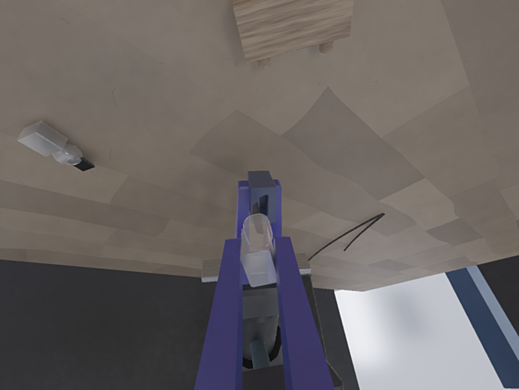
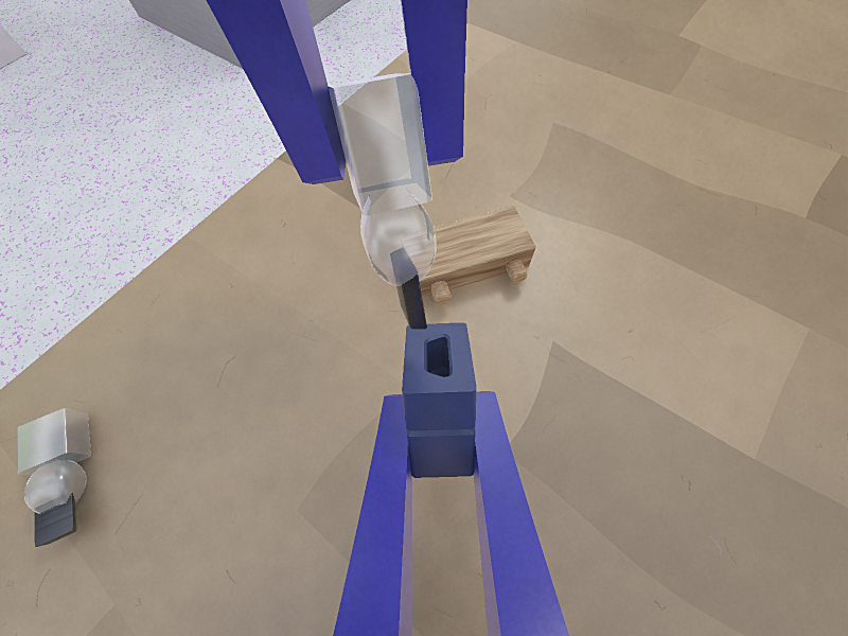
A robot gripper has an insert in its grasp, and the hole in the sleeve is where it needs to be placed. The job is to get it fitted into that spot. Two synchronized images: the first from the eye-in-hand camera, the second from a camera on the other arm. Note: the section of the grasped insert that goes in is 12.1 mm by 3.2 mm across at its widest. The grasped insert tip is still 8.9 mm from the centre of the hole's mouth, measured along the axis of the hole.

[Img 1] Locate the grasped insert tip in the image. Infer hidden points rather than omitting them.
(257, 211)
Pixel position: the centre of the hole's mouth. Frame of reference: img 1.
(263, 206)
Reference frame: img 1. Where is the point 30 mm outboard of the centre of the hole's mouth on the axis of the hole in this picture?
(272, 237)
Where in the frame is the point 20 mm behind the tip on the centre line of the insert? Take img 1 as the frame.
(258, 234)
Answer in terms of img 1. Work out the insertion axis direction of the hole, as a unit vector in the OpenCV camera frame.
[-0.12, -0.44, 0.89]
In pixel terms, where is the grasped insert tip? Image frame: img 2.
(412, 315)
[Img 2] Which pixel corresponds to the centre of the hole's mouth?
(437, 354)
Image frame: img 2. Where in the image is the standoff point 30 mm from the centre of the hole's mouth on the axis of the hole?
(431, 216)
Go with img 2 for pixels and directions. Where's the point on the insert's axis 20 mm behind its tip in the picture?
(394, 222)
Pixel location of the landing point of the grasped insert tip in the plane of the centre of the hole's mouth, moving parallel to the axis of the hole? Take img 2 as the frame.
(415, 349)
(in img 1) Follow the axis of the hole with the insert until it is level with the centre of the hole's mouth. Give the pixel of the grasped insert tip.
(255, 203)
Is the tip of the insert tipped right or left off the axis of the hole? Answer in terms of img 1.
Right
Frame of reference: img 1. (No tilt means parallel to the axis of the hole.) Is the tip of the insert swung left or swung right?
It's swung right.
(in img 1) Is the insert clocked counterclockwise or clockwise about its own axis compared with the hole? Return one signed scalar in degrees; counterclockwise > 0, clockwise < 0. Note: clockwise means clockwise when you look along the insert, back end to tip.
15
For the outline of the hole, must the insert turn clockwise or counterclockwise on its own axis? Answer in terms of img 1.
Clockwise
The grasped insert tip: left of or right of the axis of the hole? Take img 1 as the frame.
Left
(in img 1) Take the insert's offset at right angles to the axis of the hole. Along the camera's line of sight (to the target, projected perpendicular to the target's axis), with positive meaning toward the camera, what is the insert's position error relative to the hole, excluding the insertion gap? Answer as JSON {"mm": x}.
{"mm": 2.8}
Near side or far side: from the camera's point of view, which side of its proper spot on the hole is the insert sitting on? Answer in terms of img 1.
Near side
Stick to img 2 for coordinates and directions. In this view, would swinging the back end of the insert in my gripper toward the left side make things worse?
Yes
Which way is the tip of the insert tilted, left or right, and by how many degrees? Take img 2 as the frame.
Right, 5 degrees
